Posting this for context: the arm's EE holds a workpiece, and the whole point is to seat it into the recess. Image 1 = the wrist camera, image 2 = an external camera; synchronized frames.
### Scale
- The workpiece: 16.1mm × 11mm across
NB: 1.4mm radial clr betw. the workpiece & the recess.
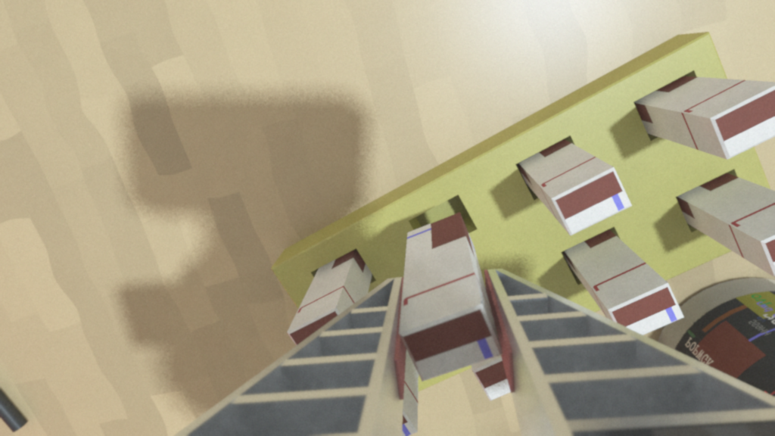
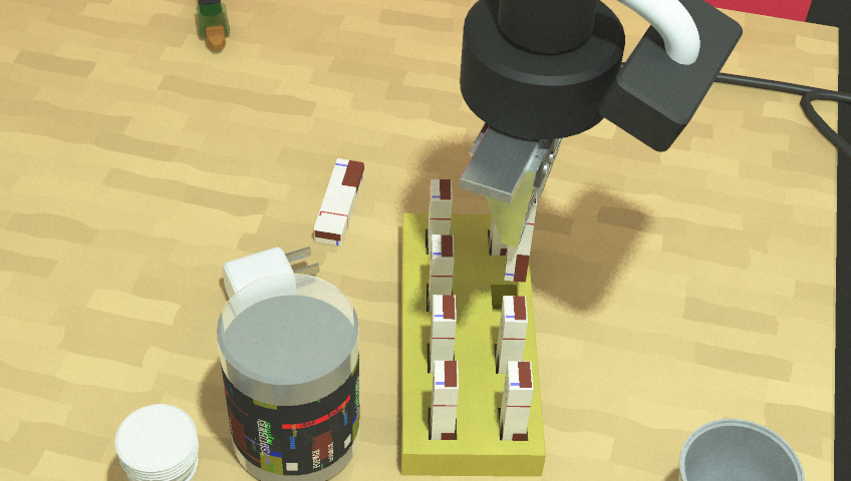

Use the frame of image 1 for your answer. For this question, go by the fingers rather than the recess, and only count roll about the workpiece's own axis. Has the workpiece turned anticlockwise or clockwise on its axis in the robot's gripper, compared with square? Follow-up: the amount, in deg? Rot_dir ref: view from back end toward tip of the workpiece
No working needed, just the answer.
anticlockwise, 17°
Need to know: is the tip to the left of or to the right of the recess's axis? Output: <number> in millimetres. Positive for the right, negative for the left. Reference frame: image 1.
-1.1
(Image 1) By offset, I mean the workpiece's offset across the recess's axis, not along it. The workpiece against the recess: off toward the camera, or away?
toward the camera
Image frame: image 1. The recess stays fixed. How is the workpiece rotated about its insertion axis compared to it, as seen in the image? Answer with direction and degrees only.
clockwise 6 degrees
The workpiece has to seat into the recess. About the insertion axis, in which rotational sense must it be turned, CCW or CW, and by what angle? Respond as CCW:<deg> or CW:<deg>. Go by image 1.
CCW:6
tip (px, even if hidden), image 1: (440, 238)
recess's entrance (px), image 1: (442, 224)
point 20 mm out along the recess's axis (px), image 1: (445, 245)
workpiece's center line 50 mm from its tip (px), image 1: (449, 323)
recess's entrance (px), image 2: (504, 298)
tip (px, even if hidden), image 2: (515, 270)
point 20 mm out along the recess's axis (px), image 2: (507, 273)
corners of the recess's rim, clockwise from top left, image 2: (490, 284), (516, 284), (518, 312), (492, 312)
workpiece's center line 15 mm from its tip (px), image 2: (518, 250)
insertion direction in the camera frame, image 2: [-0.03, 0.66, 0.75]
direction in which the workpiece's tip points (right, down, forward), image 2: [-0.03, 0.66, 0.75]
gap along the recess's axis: 23.5 mm
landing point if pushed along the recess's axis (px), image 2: (511, 299)
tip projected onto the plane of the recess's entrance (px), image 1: (438, 215)
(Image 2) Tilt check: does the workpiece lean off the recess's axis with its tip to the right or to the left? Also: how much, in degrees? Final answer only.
0°
